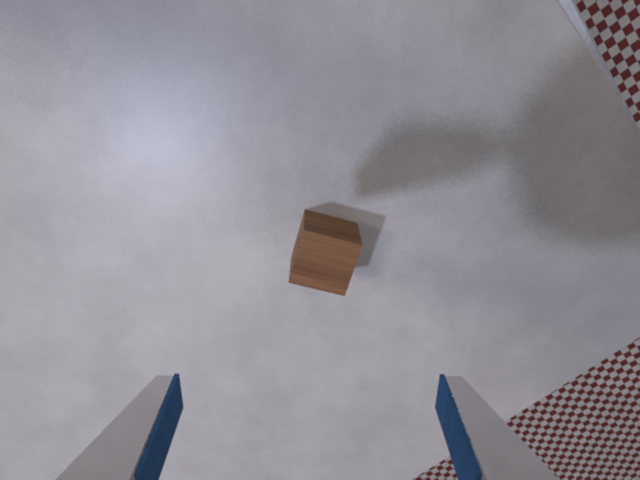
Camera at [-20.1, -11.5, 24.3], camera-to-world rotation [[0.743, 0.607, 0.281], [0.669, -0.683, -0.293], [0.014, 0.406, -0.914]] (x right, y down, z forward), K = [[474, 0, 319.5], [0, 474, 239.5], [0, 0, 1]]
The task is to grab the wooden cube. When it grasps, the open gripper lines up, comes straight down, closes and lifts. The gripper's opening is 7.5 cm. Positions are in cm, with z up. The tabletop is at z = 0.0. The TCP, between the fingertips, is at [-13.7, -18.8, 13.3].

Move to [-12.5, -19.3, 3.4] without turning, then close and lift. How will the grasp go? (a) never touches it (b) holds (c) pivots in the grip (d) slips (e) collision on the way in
a
